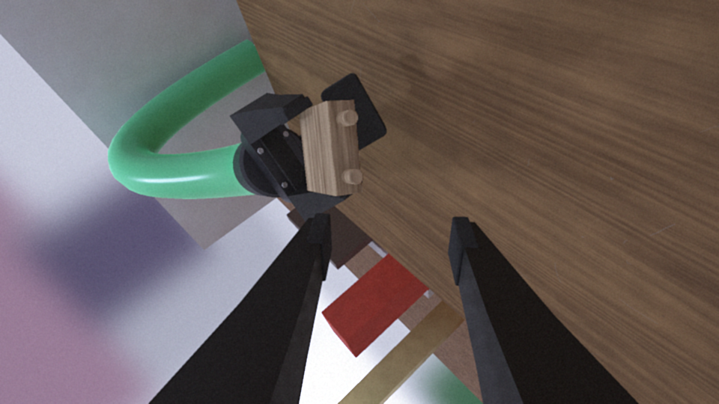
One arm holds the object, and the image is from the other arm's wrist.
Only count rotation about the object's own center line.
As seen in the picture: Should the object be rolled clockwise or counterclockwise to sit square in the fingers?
counterclockwise
